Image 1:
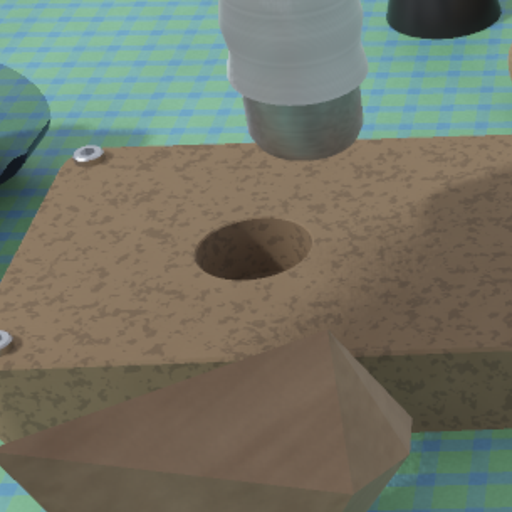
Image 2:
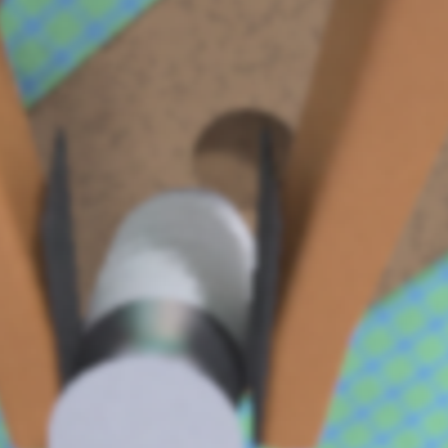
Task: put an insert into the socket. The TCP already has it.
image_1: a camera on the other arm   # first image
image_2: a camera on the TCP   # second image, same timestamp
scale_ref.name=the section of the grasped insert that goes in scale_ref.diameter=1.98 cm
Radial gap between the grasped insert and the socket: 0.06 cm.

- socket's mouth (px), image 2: (246, 161)
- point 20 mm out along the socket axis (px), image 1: (233, 151)
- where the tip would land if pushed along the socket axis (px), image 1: (328, 248)
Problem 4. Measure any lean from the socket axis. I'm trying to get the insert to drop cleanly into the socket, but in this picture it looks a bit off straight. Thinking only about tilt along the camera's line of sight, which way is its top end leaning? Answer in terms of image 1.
Toward the camera
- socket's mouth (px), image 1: (254, 247)
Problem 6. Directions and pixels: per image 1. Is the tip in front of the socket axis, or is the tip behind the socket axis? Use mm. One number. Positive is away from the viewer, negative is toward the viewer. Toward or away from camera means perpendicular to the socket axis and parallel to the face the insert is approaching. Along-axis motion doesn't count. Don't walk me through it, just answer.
-5
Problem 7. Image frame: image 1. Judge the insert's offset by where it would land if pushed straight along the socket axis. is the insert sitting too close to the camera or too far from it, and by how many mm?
too close to the camera, 5 mm
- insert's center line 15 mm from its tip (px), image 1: (296, 56)
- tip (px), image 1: (307, 133)
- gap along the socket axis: 24 mm
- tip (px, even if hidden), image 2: (188, 237)
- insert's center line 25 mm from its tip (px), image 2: (178, 287)
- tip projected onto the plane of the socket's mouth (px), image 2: (187, 200)
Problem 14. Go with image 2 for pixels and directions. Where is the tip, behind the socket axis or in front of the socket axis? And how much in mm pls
6 mm behind
